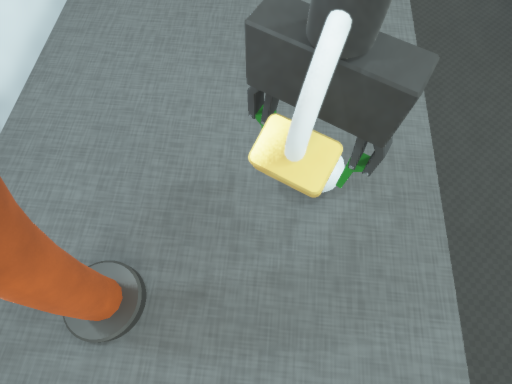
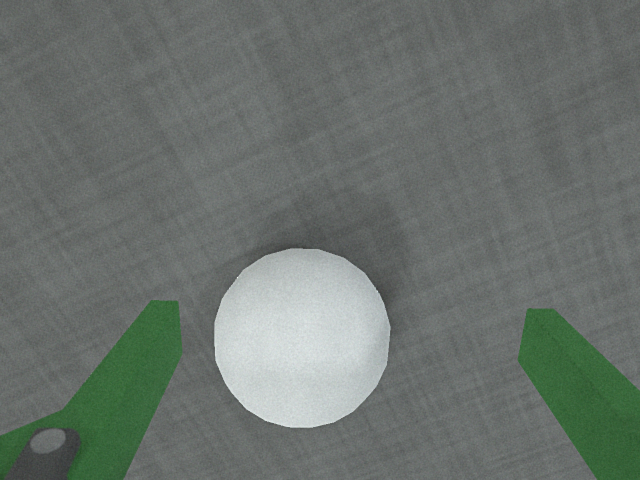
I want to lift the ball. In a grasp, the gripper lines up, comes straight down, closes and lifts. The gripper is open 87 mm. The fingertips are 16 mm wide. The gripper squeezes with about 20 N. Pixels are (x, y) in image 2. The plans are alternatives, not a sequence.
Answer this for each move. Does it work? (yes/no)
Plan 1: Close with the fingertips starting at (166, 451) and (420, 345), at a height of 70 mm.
no
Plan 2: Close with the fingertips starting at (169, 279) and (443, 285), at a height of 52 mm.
no
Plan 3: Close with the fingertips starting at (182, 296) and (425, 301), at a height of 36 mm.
yes
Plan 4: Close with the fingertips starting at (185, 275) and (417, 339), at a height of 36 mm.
yes
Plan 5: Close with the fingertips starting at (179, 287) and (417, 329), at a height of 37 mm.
yes
